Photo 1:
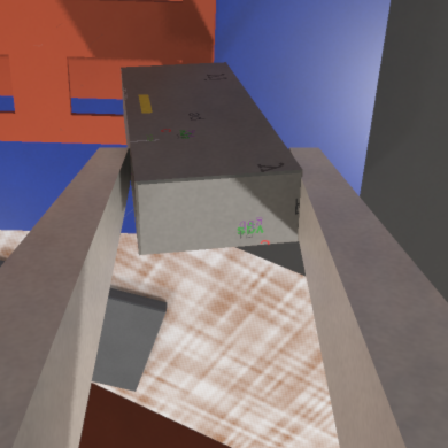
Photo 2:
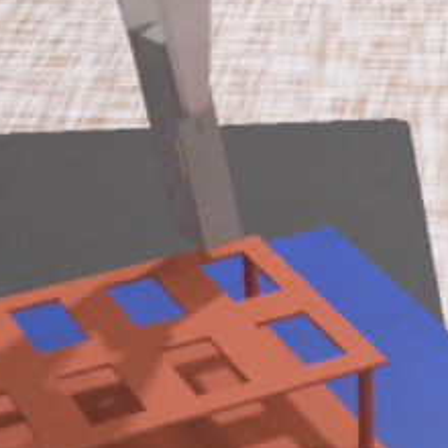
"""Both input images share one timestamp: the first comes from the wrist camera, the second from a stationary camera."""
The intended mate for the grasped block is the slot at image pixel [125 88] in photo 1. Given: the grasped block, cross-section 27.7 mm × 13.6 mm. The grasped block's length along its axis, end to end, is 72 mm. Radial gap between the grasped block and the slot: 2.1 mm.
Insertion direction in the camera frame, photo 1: [0.00, -0.46, 0.89]
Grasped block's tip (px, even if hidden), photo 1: [174, 89]
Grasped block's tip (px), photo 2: [207, 234]
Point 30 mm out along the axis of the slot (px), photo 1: [110, 134]

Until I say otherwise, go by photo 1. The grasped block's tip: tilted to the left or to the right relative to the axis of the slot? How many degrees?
8 deg left

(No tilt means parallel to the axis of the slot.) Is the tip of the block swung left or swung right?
It's swung left.

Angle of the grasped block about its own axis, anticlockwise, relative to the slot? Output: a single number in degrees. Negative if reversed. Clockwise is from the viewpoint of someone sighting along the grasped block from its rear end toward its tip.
2
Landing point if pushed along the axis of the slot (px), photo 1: [176, 75]
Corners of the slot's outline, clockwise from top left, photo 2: [195, 262], [243, 250], [282, 289], [234, 302]

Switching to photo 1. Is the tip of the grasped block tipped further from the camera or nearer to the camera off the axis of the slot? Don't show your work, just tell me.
Further

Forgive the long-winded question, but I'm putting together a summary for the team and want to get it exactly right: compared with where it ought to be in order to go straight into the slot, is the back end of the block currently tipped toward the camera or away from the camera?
Toward

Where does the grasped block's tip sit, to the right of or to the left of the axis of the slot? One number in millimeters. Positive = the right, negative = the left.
13.2

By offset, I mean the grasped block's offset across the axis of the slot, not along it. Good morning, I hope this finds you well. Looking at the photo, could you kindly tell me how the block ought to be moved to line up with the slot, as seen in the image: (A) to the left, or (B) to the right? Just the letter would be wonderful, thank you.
A
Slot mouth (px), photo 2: [238, 275]
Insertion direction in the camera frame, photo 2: [0.03, 0.85, 0.53]
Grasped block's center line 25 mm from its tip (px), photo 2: [192, 165]
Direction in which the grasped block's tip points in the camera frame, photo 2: [0.18, 0.88, 0.43]
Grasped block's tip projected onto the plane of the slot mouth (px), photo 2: [209, 261]
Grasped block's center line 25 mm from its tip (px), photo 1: [186, 120]

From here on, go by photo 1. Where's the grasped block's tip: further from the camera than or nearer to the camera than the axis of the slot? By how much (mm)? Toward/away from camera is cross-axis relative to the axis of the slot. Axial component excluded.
7.3 mm nearer

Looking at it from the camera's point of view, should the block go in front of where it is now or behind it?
behind

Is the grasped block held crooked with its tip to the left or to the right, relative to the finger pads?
Left

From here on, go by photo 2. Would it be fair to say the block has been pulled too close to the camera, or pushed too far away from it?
pushed

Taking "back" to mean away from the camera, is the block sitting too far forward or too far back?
too far back
